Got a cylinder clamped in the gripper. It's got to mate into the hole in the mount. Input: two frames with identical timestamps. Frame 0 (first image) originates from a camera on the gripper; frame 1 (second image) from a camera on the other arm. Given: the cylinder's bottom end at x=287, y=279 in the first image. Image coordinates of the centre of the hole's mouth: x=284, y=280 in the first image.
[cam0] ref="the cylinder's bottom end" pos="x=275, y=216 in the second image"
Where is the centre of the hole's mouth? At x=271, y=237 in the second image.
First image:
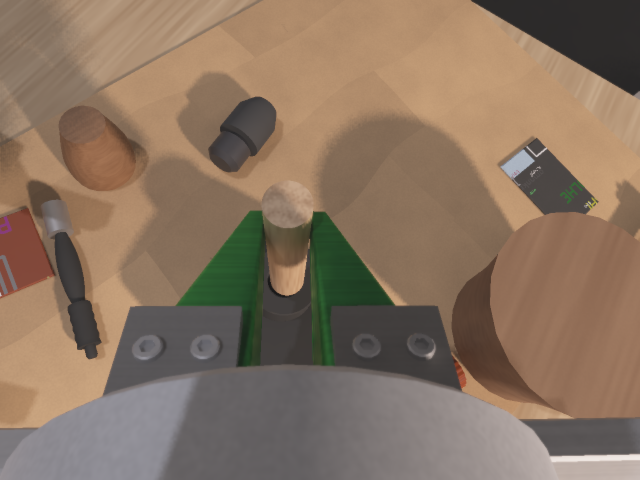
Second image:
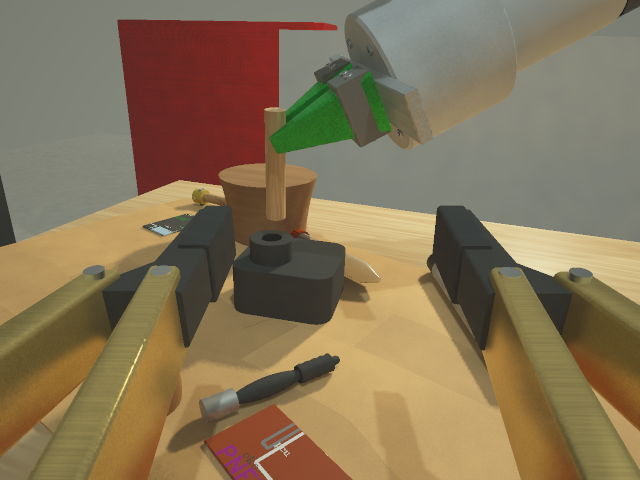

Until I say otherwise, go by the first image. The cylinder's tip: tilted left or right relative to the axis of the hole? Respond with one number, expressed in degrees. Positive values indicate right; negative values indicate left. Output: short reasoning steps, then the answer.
Tip at x=287, y=279
50 mm back along its center line: x=287, y=219
If it were straight, that would be at x=308, y=222
The difference has a component of 20.8 px left
At about 4.55 px/mm, that's 20.8 / 4.55 = 4.6 mm
Its back end leans asin(4.6 / 50) = 5° that way, so its tip points right
Answer: 5

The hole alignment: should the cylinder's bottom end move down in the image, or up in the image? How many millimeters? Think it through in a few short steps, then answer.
Tip at x=287, y=279, hole at x=284, y=280
Gap along the axis ≈ 12.1 mm
Pushed straight in, it lands at x=283, y=287
Its miss has a component of 7.6 px down in the image
Scale that way ≈ 2.86 px/mm
Offset = 7.6 / 2.86 = 2.7 mm
Answer: 2.7 mm up

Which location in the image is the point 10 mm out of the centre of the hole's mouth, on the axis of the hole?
x=286, y=272

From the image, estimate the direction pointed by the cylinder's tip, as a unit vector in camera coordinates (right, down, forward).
[-0.06, 0.34, 0.94]

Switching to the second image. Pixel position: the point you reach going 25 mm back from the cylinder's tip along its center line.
x=275, y=173

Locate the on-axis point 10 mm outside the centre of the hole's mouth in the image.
x=271, y=220

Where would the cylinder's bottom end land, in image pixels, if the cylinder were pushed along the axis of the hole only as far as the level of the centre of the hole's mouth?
x=275, y=237
